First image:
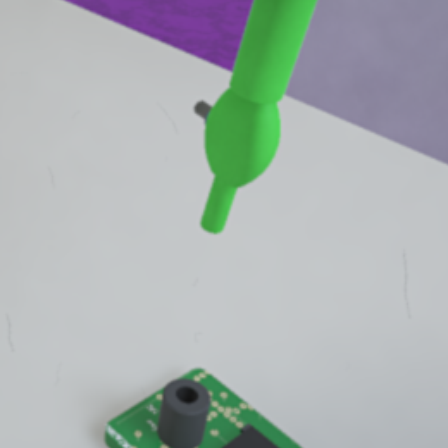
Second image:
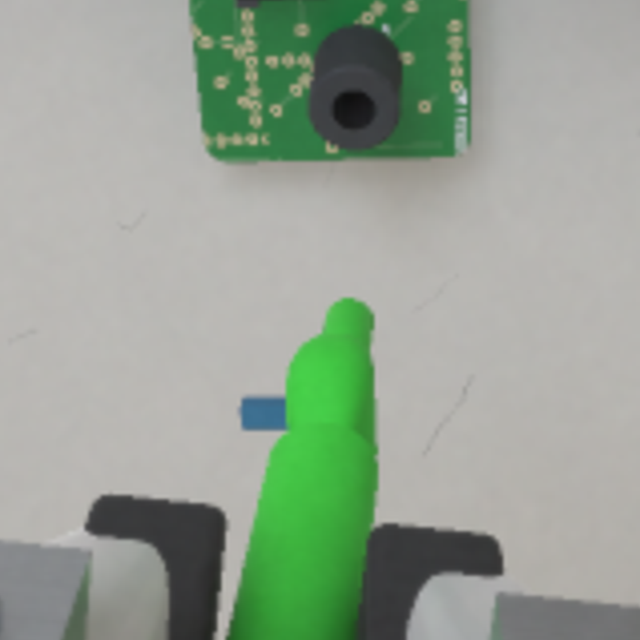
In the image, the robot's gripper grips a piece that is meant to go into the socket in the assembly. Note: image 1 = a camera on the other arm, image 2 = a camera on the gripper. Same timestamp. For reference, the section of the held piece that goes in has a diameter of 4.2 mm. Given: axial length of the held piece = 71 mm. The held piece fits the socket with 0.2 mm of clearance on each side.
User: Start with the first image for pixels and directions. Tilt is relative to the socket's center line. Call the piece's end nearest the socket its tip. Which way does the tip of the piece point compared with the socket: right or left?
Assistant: Left

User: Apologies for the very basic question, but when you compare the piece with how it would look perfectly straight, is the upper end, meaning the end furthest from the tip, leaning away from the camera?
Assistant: No

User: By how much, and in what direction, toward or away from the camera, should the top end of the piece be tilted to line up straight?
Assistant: 3° away from the camera

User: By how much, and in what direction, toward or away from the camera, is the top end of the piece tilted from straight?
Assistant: 3° toward the camera

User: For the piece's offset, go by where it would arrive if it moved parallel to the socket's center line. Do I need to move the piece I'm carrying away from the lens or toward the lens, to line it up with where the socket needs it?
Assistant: I need to move it away from the lens.

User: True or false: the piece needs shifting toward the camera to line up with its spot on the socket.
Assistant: False

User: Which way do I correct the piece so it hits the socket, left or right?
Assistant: right

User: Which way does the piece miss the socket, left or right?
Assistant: left

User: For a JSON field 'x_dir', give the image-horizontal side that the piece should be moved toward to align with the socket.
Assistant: right
